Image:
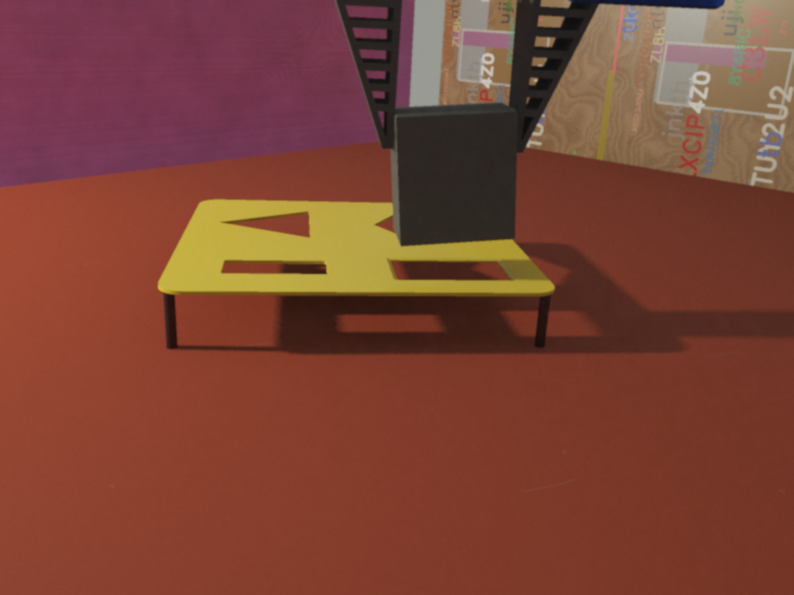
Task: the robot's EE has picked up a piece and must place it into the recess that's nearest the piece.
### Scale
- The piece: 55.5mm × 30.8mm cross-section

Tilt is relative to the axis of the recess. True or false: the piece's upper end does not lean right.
true
